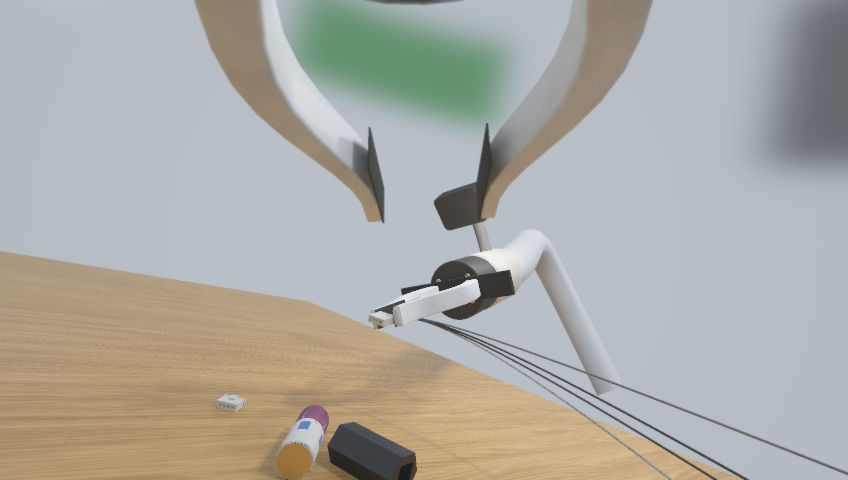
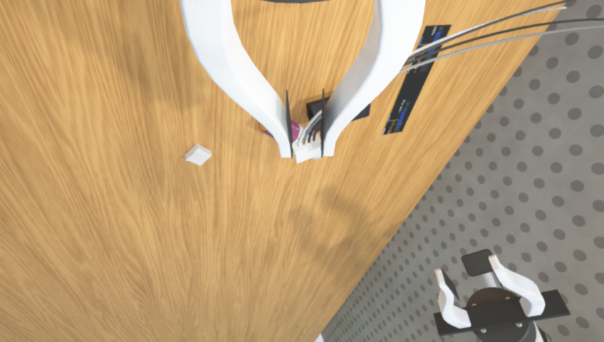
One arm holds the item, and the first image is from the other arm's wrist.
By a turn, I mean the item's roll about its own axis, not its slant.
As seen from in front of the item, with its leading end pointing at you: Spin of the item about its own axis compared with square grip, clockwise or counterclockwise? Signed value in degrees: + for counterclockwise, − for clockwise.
-22
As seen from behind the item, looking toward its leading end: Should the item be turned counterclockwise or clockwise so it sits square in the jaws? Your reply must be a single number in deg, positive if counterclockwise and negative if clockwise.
-22
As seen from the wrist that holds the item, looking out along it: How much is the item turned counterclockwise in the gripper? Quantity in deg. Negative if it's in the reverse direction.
+22
